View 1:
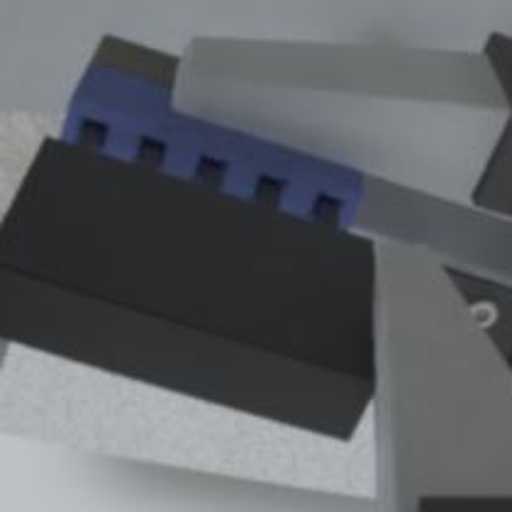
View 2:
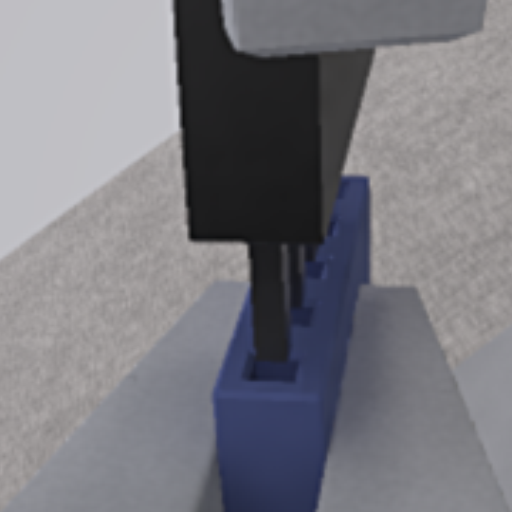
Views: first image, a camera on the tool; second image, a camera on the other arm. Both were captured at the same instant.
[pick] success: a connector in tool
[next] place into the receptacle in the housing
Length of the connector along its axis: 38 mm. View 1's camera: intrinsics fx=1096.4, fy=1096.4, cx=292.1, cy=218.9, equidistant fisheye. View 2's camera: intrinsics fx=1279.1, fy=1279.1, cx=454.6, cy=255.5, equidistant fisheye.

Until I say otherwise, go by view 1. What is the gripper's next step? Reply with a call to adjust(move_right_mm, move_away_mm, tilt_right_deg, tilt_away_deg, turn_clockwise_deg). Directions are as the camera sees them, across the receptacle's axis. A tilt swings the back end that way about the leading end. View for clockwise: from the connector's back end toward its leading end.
adjust(-0.1, 0.0, 0, 0, 0)

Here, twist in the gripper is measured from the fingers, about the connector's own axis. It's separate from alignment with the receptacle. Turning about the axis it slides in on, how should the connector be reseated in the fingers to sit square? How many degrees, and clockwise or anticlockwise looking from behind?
19 degrees anticlockwise
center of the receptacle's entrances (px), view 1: (210, 171)
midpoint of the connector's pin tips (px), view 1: (209, 175)
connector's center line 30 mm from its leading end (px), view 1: (181, 309)
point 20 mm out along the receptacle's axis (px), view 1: (192, 253)
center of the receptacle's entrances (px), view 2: (302, 265)
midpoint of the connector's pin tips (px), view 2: (302, 254)
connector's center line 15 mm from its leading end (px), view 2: (296, 83)
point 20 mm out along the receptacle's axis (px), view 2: (295, 35)
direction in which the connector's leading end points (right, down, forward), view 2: [-0.02, 0.89, 0.45]
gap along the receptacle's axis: 1.1 mm
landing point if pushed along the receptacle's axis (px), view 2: (302, 265)
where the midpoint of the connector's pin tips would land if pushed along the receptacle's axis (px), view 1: (210, 171)

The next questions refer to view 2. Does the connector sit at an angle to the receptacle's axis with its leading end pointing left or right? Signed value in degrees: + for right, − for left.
0
